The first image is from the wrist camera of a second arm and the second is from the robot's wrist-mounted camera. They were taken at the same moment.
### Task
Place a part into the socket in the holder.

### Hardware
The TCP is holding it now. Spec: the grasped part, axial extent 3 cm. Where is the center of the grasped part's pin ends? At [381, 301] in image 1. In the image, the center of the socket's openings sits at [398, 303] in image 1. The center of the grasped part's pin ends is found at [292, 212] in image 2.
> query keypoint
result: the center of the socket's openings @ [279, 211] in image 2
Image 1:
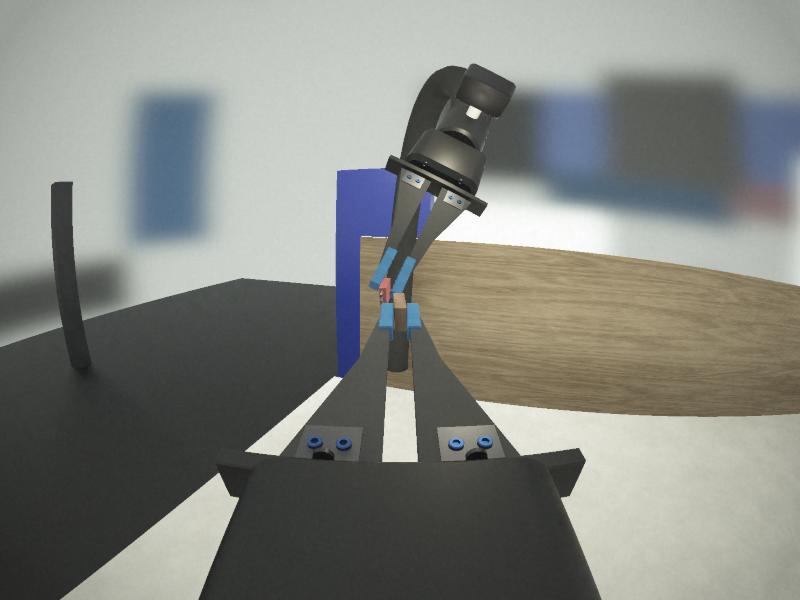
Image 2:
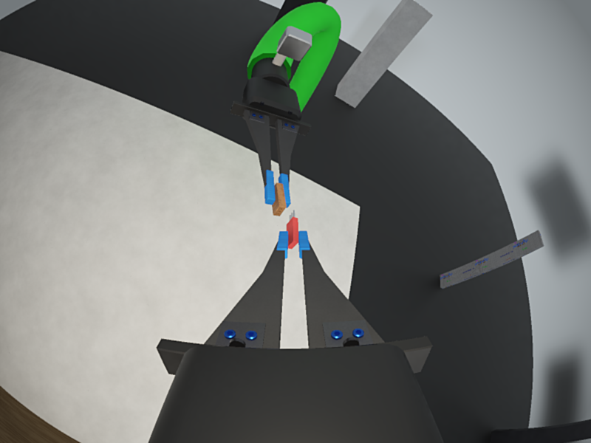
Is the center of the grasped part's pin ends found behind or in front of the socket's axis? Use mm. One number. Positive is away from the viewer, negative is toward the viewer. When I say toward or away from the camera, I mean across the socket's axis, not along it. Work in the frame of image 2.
+4
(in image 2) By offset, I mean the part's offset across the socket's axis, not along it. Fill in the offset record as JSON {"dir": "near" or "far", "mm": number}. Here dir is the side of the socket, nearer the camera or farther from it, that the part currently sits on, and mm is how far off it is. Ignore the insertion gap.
{"dir": "far", "mm": 4}
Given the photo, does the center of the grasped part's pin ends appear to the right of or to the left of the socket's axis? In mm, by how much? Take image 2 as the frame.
right, 10 mm
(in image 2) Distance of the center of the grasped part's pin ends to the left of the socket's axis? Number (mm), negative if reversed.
-10
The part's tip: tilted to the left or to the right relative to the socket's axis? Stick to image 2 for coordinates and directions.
right
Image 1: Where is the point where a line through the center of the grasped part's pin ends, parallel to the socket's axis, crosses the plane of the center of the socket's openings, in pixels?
[381, 301]
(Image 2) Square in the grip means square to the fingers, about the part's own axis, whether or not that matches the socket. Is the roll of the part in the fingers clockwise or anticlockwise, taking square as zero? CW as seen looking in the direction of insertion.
clockwise
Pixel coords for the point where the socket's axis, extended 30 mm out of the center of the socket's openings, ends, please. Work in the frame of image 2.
[284, 245]
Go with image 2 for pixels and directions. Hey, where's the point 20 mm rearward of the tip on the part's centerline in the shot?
[292, 233]
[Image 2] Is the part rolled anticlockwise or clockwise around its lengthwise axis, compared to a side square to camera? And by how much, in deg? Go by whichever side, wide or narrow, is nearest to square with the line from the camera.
Hard to tell from this view: probably between 50 degrees clockwise and 9 degrees clockwise. A closer look or another angle would help.
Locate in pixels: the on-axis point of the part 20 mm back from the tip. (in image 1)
[385, 290]
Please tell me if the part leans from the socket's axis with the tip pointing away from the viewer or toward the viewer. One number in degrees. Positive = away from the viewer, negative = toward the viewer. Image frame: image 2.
+4
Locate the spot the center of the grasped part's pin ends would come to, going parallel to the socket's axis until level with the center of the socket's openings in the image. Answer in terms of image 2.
[291, 212]
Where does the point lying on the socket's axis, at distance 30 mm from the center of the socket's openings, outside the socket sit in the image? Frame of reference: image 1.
[396, 287]
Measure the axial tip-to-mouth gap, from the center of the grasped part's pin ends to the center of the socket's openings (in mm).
0 mm
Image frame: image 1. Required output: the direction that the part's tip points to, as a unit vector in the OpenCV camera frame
[-0.09, 0.33, -0.94]
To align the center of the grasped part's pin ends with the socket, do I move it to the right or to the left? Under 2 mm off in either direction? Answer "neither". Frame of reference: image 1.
right
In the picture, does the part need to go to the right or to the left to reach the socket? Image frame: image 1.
It needs to go to the right.
